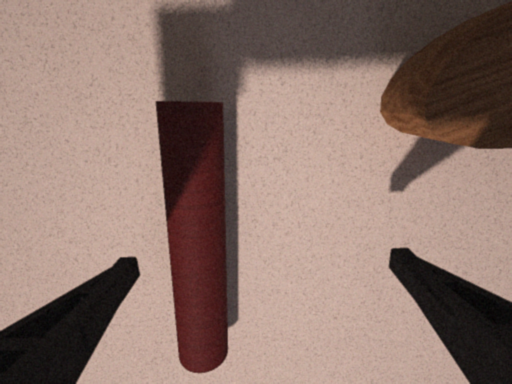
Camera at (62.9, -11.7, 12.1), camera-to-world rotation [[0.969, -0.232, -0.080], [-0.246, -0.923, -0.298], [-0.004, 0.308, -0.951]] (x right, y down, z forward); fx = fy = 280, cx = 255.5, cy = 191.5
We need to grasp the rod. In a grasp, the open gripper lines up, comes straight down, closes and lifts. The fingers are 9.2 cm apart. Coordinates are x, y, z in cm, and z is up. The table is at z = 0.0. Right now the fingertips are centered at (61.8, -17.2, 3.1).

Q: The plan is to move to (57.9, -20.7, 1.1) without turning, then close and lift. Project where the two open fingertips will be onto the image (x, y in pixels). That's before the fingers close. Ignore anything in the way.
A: (109, 321) and (297, 315)

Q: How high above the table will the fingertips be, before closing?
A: 1.1 cm

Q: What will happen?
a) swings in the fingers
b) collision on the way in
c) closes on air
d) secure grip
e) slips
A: d

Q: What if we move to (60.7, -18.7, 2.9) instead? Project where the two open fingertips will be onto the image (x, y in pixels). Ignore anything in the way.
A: (129, 302) and (363, 295)

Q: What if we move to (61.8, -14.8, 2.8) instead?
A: (117, 205) and (378, 196)
